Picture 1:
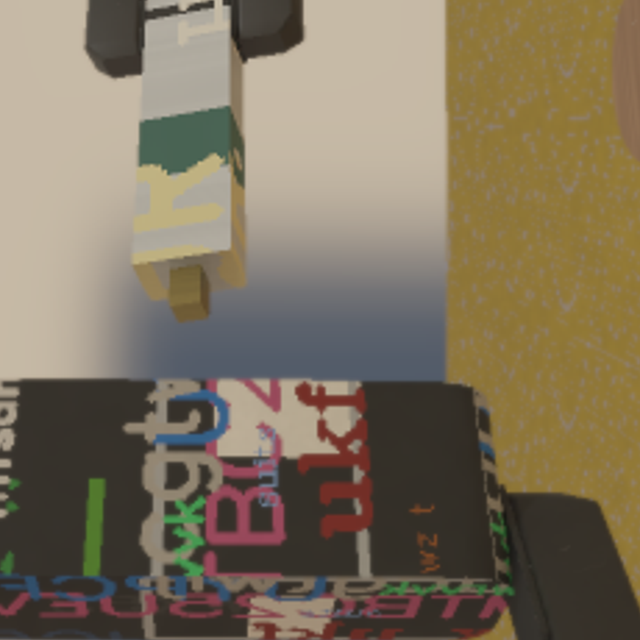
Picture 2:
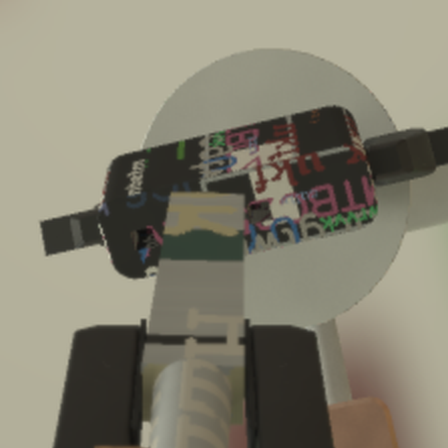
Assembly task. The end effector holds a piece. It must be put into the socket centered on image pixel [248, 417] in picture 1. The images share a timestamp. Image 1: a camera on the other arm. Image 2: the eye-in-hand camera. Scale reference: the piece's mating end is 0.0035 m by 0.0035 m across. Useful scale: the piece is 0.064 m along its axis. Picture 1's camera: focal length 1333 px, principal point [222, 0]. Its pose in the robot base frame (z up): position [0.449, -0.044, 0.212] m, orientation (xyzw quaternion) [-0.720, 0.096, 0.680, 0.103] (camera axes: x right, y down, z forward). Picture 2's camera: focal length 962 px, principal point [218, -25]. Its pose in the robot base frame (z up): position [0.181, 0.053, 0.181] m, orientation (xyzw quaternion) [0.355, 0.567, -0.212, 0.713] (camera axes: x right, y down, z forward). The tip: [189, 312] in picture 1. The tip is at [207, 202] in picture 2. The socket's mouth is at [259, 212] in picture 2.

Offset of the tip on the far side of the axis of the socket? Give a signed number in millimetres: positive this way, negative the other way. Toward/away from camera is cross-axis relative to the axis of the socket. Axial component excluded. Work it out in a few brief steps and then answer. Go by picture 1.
Picture 1: tip at [189, 312], socket at [248, 417]
Picture 2: tip at [207, 202], socket at [259, 212]
Let g be the gap along the axis, d the offset away from picture 1's camera, and s the offset to the right in picture 1
s ≈ -5.7 mm
In picture 1 it looks 10.7 mm out along the axis: 0.92 g - 0.39 d - 0.01 s = 10.7
In picture 2 it looks -2.2 mm out along the axis: 0.52 g - 0.84 d - 0.13 s = -2.2
Solving: g = 17.7 mm, d = 14.5 mm
Final answer: 14.5
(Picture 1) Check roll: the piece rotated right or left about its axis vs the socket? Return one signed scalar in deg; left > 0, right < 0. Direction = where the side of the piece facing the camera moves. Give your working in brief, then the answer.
Across its tip, its midline runs from [173, 314] to [205, 310]
Matched to the socket, that would run from [172, 312] to [205, 312]
So it's rolled about 15° left
Final answer: 15
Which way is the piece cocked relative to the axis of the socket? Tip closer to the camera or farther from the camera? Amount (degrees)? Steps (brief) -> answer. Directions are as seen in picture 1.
Tip at [189, 312]
30 mm back along its center line: [193, 101]
If it were straight, that would be at [193, 85]
The difference has a component of 15.2 px farther from the camera
At about 4.94 px/mm, that's 15.2 / 4.94 = 3.1 mm
Its rear end leans asin(3.1 / 30) = 6° that way, so its tip points closer to the camera
Final answer: 6° closer
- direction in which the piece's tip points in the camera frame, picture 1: [0.00, 0.69, -0.73]
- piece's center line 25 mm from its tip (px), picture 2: [201, 285]
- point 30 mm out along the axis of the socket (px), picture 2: [268, 321]
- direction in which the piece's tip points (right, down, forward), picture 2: [0.02, -0.21, 0.98]
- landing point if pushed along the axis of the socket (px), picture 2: [208, 148]
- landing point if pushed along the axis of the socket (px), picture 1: [185, 479]
